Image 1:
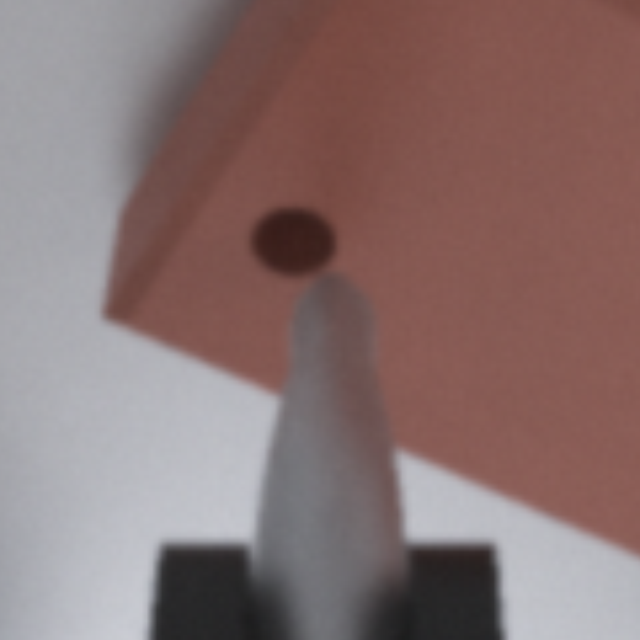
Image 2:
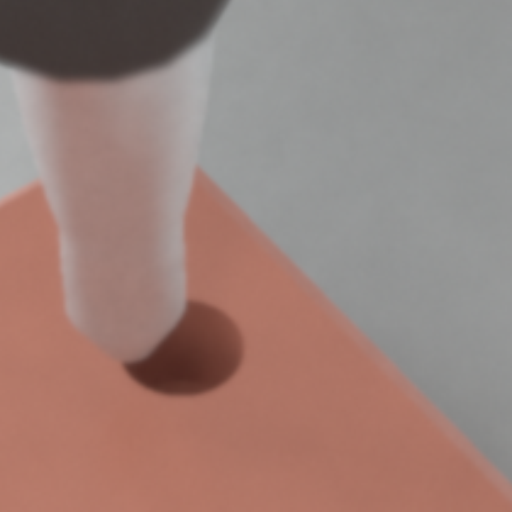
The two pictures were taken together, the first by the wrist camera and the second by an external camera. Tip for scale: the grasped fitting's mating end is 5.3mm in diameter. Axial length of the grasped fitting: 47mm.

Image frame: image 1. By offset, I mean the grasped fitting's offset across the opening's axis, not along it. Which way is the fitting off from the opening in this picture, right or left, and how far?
Right, 3 mm

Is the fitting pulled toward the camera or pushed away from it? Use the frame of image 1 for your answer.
pushed

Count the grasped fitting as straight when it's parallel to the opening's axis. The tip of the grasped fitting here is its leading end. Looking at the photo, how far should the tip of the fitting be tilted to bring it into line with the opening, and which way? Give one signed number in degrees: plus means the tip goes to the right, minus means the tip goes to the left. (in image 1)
1.9°
